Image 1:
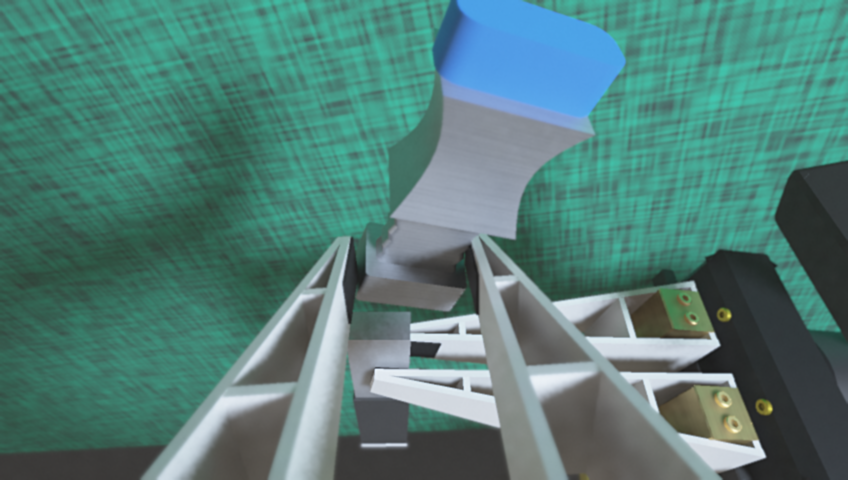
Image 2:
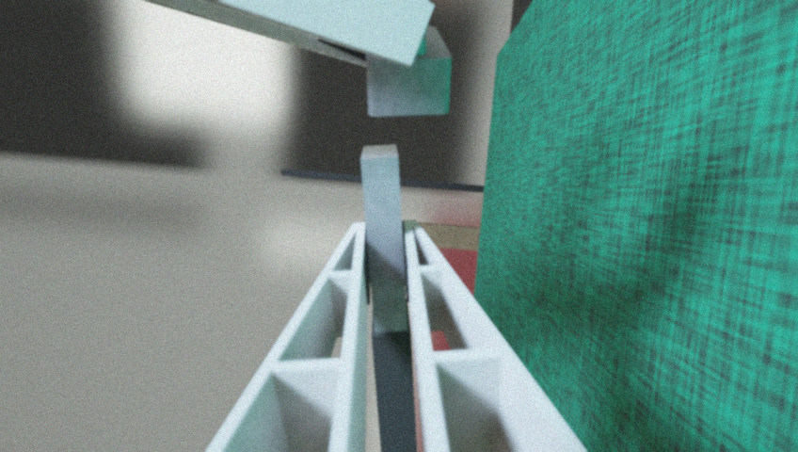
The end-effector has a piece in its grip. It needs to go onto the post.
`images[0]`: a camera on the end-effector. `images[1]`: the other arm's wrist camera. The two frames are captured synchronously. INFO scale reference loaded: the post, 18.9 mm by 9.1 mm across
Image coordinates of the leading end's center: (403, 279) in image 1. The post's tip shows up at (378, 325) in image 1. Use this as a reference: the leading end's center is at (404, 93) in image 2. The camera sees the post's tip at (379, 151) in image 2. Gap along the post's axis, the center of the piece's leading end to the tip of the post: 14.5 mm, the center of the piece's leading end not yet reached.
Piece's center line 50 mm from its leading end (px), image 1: (474, 149)
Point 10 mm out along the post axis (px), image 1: (377, 309)
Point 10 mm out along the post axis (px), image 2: (377, 112)
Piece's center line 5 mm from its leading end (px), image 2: (404, 72)
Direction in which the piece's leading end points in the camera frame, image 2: [0.00, 0.81, 0.58]
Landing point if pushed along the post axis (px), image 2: (407, 154)
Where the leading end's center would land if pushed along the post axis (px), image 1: (402, 305)

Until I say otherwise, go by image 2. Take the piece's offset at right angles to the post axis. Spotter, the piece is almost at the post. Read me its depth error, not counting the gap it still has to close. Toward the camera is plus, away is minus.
+7 mm

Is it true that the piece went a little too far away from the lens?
No

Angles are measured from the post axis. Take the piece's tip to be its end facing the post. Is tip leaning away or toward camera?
away

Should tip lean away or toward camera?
toward

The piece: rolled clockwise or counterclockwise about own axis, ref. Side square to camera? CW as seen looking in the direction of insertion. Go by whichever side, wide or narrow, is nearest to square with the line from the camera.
Counterclockwise

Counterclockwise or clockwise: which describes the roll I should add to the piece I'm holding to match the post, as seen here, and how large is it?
Clockwise, 2°.

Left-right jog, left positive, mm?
7 mm

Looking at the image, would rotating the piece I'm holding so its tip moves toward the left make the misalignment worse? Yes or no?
Yes

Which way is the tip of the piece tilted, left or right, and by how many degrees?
Left, 2 degrees

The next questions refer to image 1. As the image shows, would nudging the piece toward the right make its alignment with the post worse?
Yes

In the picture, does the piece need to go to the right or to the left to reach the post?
It needs to go to the left.
